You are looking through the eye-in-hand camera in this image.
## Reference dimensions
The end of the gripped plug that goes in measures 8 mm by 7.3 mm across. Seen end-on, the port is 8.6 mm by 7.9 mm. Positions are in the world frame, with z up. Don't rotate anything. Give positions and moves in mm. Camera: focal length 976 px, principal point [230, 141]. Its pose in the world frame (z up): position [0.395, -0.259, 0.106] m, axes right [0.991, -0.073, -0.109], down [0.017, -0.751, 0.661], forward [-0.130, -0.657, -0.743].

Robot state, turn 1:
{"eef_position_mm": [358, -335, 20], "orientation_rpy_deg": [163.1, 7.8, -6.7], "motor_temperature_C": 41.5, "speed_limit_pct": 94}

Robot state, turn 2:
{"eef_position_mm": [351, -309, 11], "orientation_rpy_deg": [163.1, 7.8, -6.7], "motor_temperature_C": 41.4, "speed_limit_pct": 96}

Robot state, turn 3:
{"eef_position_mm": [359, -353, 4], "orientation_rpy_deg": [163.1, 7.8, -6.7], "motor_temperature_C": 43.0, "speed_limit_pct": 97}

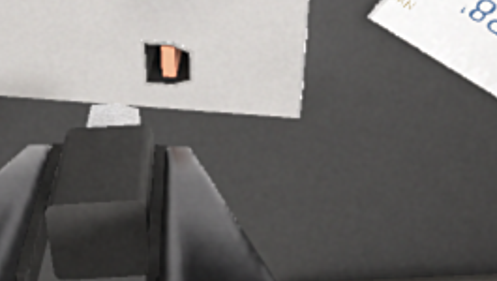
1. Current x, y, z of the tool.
[359, -353, 4]
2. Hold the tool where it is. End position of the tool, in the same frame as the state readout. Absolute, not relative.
[359, -353, 4]
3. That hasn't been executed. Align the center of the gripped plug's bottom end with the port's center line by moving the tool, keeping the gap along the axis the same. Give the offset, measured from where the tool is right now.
[5, -2, 0]
